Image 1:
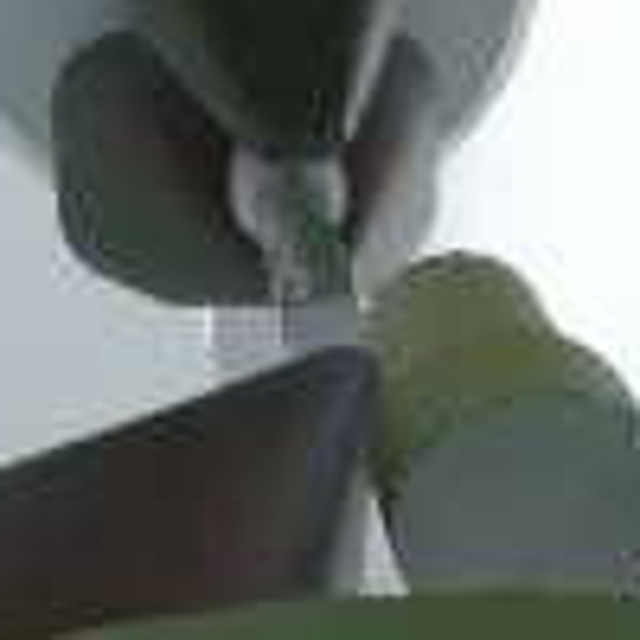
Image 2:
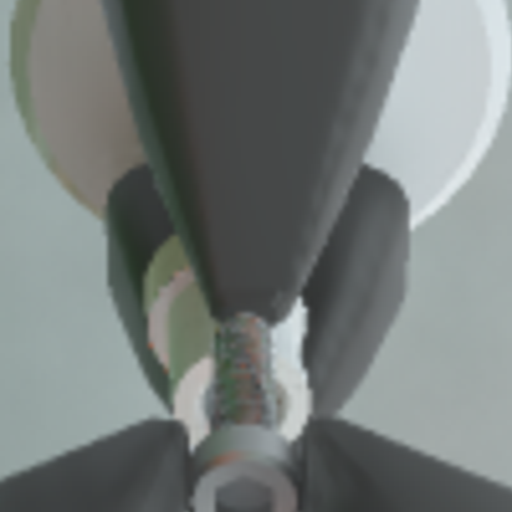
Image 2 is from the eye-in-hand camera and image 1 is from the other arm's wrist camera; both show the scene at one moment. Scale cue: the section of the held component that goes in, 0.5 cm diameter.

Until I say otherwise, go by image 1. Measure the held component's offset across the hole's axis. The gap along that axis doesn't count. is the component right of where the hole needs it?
no

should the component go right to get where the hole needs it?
yes

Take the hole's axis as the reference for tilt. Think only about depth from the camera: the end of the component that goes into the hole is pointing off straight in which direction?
Away from the camera

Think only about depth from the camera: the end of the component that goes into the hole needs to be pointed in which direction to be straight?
Toward the camera
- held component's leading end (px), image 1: (324, 333)
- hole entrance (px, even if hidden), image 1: (453, 337)
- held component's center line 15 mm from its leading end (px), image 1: (298, 230)
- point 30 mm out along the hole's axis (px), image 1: (384, 182)
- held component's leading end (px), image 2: (244, 340)
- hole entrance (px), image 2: (242, 406)
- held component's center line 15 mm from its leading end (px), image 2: (244, 432)
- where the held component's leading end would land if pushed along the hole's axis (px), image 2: (242, 329)
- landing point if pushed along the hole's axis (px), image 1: (328, 346)

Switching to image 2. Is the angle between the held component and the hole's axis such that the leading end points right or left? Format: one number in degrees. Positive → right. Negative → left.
+4.9

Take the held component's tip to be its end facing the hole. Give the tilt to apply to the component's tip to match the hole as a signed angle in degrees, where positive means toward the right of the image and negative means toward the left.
-4.9°
